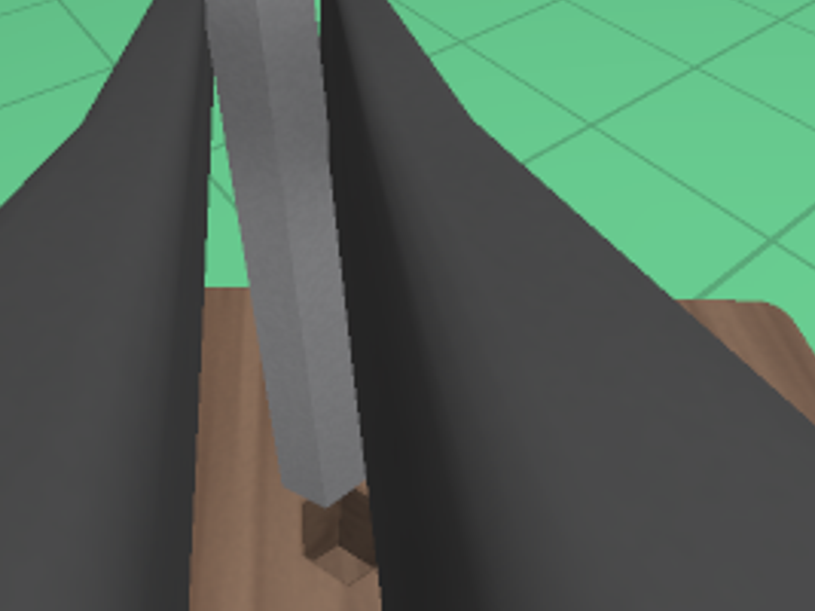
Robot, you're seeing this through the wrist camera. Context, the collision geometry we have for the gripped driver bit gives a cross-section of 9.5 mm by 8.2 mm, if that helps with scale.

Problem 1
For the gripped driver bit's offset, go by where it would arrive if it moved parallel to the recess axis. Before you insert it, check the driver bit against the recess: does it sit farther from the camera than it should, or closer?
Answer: Farther
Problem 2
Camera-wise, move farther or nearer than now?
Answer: Nearer
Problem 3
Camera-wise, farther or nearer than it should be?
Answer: Farther
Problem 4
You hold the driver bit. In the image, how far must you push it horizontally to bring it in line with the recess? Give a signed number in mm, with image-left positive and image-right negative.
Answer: -2.4 mm
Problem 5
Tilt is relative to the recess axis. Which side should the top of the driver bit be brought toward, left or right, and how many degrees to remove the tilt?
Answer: Right, 6°
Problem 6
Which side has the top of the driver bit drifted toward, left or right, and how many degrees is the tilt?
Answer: Left, 6°
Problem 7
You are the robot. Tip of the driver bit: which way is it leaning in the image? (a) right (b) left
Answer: a
